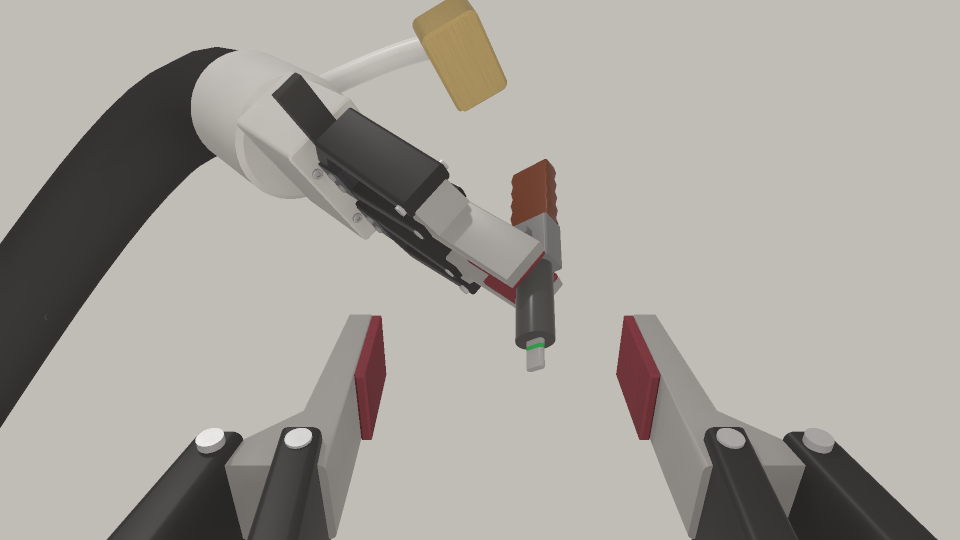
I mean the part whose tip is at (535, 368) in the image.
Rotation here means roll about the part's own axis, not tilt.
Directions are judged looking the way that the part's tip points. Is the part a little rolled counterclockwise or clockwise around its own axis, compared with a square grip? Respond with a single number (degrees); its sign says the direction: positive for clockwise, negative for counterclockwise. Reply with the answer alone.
16
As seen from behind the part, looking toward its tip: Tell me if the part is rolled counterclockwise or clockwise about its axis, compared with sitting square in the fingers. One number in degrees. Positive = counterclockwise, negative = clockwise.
-16
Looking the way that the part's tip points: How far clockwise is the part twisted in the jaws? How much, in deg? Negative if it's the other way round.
16
